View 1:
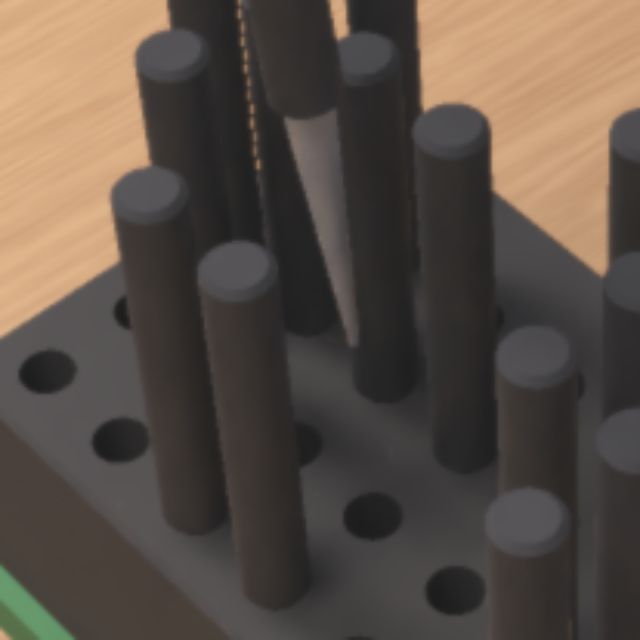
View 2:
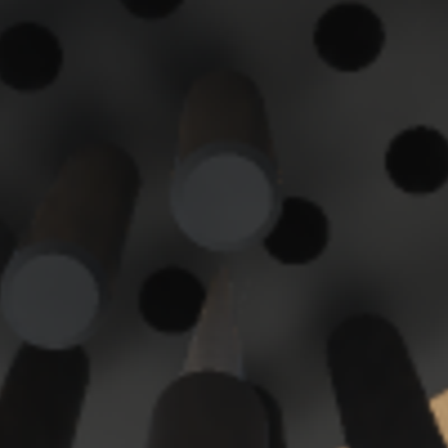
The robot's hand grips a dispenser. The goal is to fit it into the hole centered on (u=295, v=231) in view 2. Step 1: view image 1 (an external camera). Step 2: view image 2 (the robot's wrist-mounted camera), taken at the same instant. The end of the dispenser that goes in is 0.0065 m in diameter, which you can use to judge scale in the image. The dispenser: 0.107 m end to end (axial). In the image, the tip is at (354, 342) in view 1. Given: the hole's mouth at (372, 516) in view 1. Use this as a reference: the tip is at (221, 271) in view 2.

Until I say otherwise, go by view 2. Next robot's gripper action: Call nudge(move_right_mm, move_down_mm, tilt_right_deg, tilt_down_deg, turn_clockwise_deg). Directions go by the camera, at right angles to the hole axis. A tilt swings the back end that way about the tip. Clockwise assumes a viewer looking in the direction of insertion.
nudge(8.6, 0.5, 1, -4, 0)
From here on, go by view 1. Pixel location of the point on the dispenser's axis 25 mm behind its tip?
(328, 209)
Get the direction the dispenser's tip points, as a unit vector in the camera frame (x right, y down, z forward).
[0.10, 0.64, 0.77]
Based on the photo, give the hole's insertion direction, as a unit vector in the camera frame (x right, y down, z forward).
[0.03, 0.63, 0.78]
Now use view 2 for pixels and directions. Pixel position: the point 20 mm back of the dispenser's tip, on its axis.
(216, 330)
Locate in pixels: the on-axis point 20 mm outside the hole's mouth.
(303, 265)
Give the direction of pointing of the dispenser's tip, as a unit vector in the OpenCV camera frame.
[0.05, -0.23, 0.97]
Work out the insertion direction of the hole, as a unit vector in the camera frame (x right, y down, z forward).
[0.03, -0.16, 0.99]
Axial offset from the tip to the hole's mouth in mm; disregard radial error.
25.7 mm
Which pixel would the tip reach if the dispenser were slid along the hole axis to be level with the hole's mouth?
(220, 226)
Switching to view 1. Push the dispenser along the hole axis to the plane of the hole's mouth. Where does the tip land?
(364, 465)
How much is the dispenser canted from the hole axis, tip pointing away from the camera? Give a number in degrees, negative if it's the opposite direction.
-0.9
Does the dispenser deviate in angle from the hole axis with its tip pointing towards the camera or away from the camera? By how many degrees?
0.9° towards
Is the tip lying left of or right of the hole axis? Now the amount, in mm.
0.5 mm left
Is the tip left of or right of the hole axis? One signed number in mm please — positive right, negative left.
-0.5
